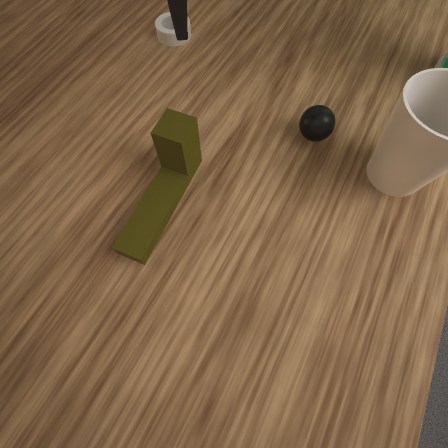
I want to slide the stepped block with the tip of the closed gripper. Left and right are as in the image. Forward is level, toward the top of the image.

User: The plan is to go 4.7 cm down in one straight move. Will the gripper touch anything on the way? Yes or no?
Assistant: No
